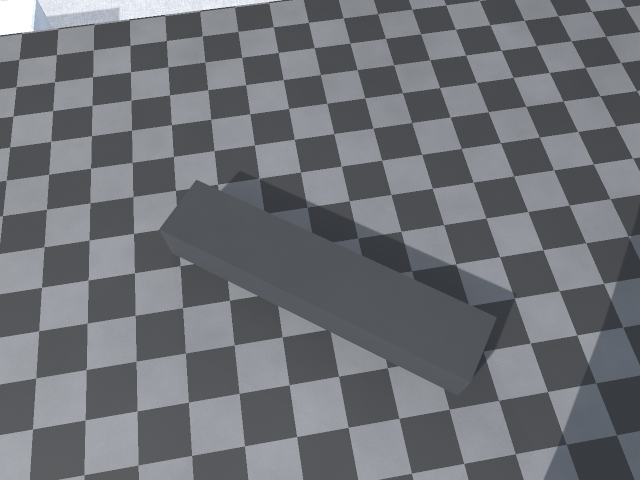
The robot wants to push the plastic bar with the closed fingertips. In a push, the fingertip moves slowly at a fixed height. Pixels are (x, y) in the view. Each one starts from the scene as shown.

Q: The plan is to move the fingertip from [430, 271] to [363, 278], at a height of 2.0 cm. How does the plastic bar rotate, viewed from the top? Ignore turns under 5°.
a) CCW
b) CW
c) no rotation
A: b

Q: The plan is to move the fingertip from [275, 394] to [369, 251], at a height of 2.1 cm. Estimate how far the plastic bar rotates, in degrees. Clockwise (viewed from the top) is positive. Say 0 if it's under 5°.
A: -31

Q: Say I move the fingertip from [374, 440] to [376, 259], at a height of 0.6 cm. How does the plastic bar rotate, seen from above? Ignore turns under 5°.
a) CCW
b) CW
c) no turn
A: a

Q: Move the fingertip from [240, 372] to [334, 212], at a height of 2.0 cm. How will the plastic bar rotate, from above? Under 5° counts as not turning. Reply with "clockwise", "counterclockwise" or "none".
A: clockwise

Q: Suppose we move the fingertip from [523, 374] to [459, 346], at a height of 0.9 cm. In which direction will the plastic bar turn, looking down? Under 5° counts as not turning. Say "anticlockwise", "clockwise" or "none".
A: none

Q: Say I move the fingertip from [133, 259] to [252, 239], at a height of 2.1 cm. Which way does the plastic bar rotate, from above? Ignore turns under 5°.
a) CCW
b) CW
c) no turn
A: b

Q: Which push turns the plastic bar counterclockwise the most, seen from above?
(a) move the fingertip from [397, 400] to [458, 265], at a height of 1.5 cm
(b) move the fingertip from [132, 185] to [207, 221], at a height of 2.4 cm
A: (a)
